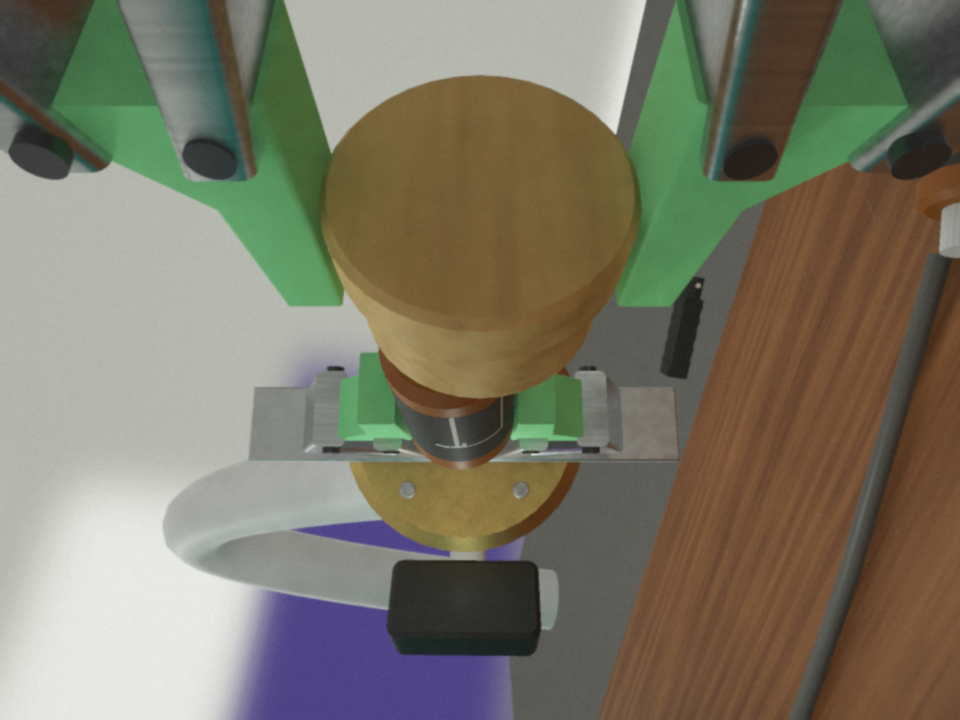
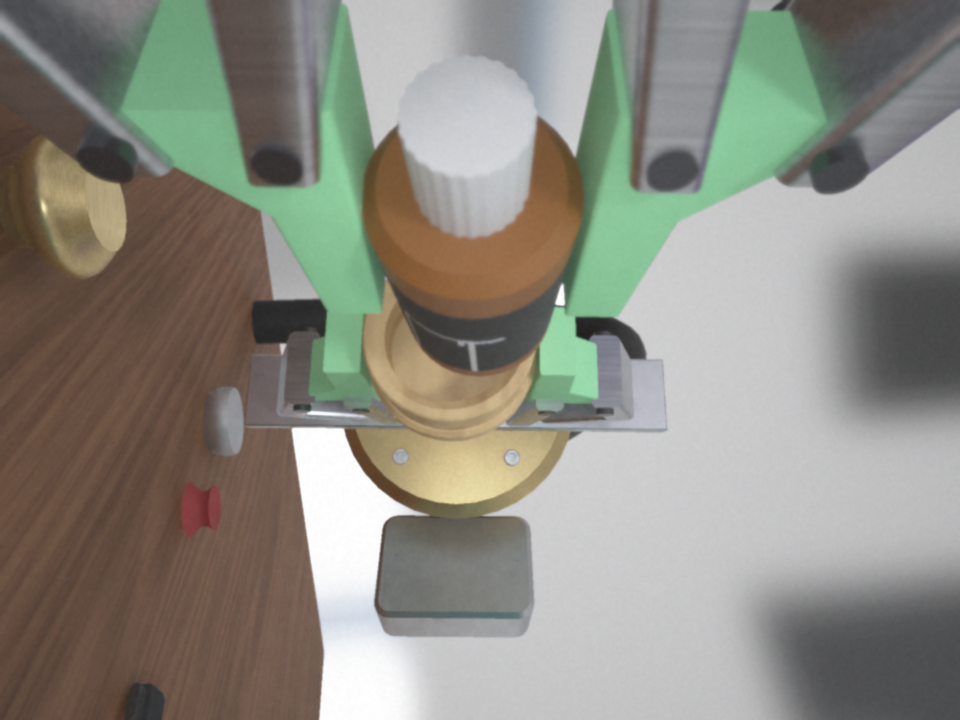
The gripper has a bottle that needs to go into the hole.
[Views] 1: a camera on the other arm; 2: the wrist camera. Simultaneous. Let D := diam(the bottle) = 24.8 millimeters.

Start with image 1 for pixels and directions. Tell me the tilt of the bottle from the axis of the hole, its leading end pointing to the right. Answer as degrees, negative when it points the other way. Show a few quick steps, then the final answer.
Leading end at (447, 338)
50 mm back along its center line: (463, 431)
If it were straight, that would be at (456, 430)
The difference has a component of 6.7 px to the right
At about 4.03 px/mm, that's 6.7 / 4.03 = 1.7 mm
Its rear end leans asin(1.7 / 50) = 2° that way, so its leading end points to the left
Final answer: -2

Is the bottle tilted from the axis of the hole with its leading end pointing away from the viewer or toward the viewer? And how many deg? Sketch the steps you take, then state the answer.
Leading end at (447, 338)
50 mm back along its center line: (463, 431)
If it were straight, that would be at (456, 430)
The difference has a component of 0.5 px toward the viewer
At about 3.84 px/mm, that's 0.5 / 3.84 = 0.1 mm
Its rear end leans asin(0.1 / 50) = 0° that way
Final answer: 0°

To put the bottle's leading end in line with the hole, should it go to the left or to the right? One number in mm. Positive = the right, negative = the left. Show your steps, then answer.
Leading end at (447, 338), hole at (479, 292)
Gap along the axis ≈ 15.4 mm
Pushed straight in, it lands at (442, 292)
Its miss has a component of 37.8 px to the left
Scale that way ≈ 6.6 px/mm
Offset = 37.8 / 6.6 = 5.7 mm
Final answer: 5.7
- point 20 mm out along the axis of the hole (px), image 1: (479, 350)
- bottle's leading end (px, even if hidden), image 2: (479, 309)
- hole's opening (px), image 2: (449, 333)
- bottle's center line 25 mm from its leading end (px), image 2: (475, 250)
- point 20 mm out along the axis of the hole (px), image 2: (445, 300)
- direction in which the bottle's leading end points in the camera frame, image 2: [0.02, 0.24, 0.97]
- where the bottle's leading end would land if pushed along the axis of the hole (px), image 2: (478, 334)
